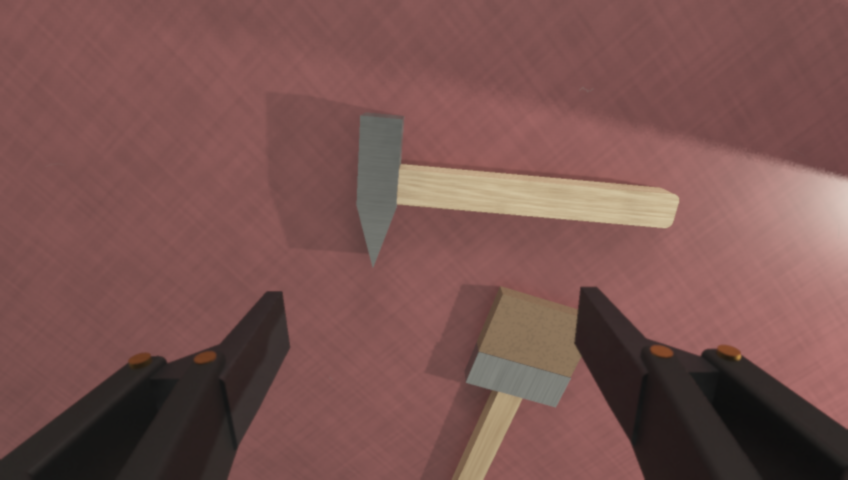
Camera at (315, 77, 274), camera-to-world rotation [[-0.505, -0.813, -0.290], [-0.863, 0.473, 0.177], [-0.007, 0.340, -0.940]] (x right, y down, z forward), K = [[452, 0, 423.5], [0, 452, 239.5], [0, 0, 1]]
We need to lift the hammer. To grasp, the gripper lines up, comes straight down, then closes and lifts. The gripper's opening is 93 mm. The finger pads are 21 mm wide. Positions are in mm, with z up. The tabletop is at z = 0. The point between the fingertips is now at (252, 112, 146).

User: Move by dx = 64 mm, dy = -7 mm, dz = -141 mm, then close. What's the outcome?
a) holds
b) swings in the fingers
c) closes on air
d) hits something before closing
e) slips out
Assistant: a
